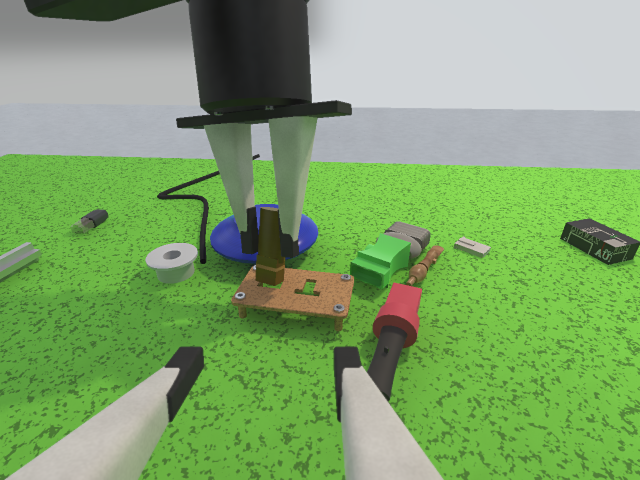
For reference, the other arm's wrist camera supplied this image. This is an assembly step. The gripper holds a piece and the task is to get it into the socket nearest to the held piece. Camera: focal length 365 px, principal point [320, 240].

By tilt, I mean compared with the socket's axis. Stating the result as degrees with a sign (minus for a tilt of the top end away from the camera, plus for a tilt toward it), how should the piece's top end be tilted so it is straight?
+14°
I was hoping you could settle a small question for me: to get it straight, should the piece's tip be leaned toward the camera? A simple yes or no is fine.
No
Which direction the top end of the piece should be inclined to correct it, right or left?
It should be inclined to the left.
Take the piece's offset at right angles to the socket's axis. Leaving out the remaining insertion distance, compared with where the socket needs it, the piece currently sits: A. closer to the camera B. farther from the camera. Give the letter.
A
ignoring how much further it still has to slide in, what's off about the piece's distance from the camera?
it's too close
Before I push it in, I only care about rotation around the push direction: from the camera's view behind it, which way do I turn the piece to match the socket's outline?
Counterclockwise
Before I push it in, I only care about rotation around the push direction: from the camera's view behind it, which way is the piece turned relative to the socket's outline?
Clockwise
